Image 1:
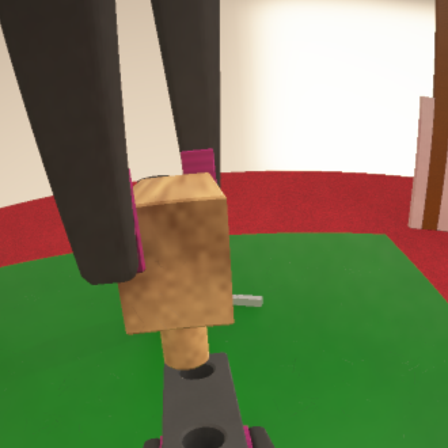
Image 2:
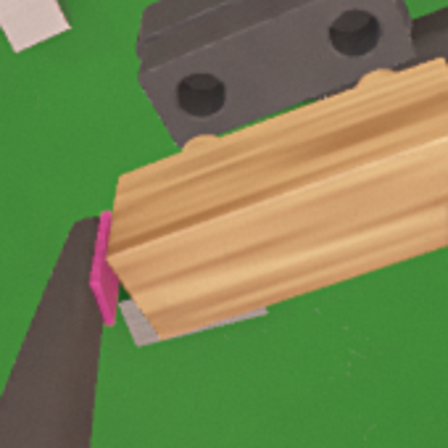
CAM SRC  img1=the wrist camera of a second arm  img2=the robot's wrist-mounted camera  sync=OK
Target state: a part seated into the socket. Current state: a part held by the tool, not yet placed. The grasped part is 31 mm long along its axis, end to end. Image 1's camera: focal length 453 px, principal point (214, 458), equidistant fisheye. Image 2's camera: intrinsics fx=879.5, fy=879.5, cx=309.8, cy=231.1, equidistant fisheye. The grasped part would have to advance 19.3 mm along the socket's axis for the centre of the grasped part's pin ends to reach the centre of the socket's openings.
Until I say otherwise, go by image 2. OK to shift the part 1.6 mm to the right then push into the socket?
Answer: Not yet. That move goes the wrong way. Move the part 1.6 mm to the left. Then push it straight in.

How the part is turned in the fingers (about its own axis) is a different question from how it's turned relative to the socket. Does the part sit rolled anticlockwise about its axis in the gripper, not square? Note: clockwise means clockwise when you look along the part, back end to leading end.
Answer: Yes
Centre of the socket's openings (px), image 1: (199, 399)
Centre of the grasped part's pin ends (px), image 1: (186, 328)
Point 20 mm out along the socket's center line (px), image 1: (189, 322)
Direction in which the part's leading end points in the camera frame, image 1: [0.07, 0.76, 0.64]
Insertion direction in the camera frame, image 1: [0.09, 0.76, 0.65]
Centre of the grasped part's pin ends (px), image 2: (292, 123)
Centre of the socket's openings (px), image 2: (277, 66)
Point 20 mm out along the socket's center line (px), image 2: (282, 125)
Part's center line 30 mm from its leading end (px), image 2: (304, 239)
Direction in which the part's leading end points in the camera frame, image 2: [-0.07, -0.61, 0.79]
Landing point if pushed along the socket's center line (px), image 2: (286, 66)
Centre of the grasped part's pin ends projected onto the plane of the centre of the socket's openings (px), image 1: (196, 403)

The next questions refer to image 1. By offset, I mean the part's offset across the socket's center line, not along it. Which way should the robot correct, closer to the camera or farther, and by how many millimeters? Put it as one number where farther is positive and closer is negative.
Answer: +1.4 mm

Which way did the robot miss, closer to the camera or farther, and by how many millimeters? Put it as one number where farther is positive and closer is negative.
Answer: -1.4 mm

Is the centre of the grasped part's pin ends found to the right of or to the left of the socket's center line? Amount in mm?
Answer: Left, 0.8 mm
